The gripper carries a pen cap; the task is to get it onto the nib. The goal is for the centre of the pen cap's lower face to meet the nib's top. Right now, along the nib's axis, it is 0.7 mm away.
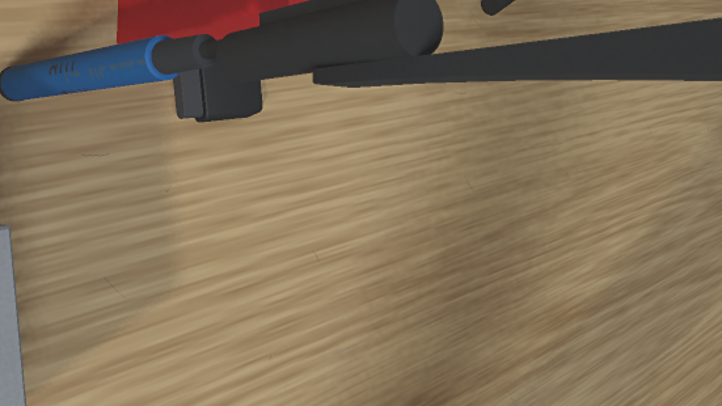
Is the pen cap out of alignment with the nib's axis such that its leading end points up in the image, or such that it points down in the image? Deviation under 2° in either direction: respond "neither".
neither
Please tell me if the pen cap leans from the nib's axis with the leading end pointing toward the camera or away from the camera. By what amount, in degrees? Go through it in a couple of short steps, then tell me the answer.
Leading end at [237, 57]
50 mm back along its center line: [396, 27]
If it were straight, that would be at [418, 29]
The difference has a component of 20.5 px toward the camera
At about 3.92 px/mm, that's 20.5 / 3.92 = 5.2 mm
Its tail end leans asin(5.2 / 50) = 6° that way, so its leading end points away from the camera
=> 6° away
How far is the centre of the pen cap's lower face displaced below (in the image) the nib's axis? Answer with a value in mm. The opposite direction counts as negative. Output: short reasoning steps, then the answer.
Leading end at [237, 57], nib at [236, 45]
Gap along the axis ≈ 0.7 mm
Pushed straight on, it lands at [235, 57]
Its miss has a component of 12.4 px down in the image
Scale that way ≈ 4.73 px/mm
Offset = 12.4 / 4.73 = 2.6 mm
=> +2.6
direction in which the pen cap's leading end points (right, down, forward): [-0.60, -0.01, 0.80]
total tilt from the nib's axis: 6°
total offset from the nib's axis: 2.7 mm
